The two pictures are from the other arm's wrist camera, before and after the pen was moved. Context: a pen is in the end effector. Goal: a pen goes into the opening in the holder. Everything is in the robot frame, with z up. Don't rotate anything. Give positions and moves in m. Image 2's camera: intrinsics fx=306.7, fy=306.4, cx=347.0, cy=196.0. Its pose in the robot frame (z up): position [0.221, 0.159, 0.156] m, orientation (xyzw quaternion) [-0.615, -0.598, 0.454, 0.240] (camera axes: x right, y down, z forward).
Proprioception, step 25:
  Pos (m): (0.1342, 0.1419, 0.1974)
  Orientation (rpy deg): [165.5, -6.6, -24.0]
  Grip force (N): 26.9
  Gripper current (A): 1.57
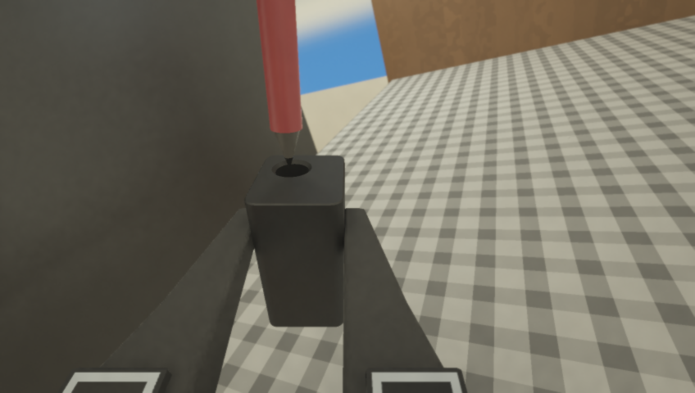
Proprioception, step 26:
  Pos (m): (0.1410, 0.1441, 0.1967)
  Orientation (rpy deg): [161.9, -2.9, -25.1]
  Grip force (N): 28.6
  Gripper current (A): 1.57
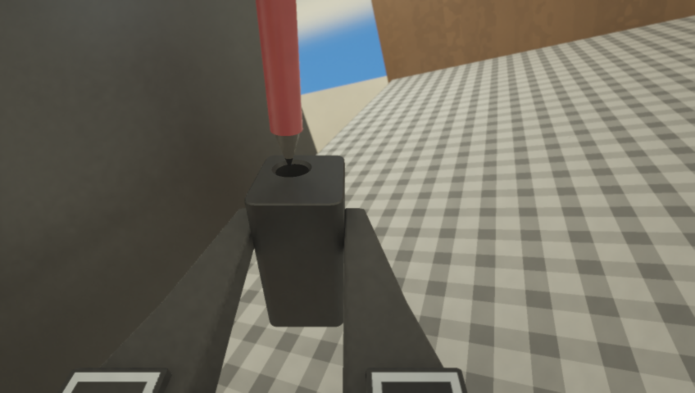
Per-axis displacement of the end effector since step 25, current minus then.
(0.0068, 0.0022, -0.0007)
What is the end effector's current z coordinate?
0.1967 m
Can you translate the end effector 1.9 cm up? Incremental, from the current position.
(0.0000, 0.0000, 0.0190)
